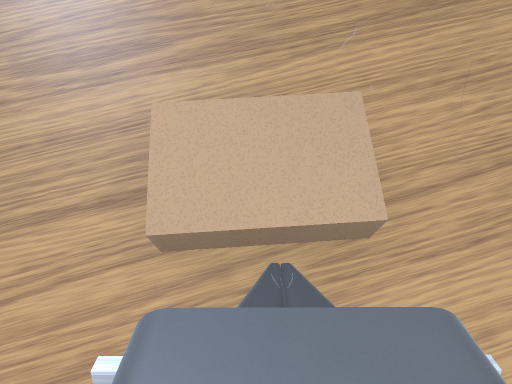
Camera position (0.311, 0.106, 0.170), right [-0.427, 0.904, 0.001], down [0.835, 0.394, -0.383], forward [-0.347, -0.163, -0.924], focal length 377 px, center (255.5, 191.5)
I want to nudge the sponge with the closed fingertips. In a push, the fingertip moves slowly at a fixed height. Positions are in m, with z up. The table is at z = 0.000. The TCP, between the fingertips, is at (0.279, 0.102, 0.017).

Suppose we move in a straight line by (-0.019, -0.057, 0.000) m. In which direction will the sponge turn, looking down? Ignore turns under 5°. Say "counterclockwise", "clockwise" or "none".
clockwise
